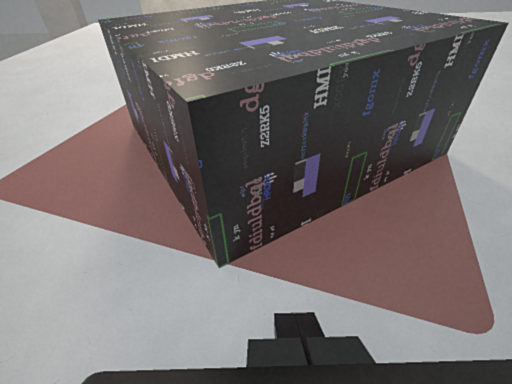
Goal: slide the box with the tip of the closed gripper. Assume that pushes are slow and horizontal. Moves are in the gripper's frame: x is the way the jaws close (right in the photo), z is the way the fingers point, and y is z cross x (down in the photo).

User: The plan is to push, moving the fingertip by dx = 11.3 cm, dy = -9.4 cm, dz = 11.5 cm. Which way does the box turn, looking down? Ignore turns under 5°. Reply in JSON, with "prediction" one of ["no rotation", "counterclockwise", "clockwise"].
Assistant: {"prediction": "counterclockwise"}

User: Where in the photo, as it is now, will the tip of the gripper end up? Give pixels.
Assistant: (404, 147)

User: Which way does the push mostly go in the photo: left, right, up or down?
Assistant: up

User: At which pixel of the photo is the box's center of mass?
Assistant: (274, 87)

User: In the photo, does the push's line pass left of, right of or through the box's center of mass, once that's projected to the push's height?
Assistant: Right of it

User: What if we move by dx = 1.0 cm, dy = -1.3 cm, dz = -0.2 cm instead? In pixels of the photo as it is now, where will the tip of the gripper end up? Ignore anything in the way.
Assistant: (314, 293)

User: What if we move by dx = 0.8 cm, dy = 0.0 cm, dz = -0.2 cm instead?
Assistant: (311, 323)

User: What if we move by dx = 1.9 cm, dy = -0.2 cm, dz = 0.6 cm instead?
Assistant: (331, 311)

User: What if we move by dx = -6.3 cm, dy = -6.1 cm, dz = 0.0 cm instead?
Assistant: (154, 194)
